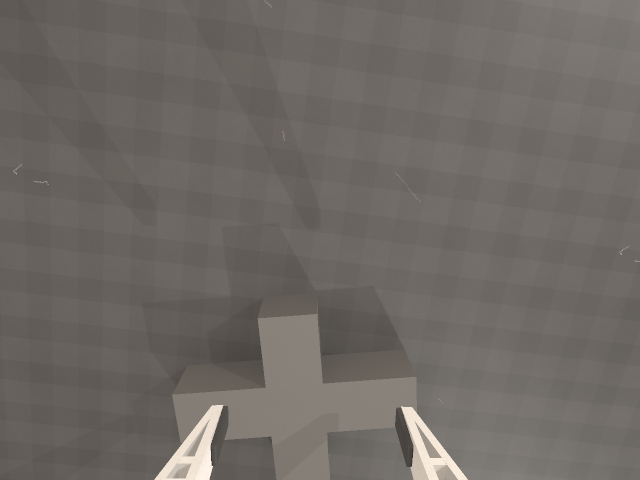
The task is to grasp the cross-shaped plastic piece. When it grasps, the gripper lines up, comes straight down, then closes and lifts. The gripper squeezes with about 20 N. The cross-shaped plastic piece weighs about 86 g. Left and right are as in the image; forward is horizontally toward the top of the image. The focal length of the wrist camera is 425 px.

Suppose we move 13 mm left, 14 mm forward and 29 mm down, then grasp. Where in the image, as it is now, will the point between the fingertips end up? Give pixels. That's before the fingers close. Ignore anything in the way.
(282, 344)

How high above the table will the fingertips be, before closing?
17 mm

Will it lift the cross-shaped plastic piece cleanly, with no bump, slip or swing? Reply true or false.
true

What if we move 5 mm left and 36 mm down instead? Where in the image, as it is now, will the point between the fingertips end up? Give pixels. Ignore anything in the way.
(301, 364)

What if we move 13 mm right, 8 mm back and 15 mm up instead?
(351, 462)

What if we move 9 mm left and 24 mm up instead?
(283, 465)

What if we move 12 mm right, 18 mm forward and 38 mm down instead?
(339, 325)

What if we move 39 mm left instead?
(207, 416)

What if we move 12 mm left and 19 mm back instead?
(281, 459)

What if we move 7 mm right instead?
(332, 415)
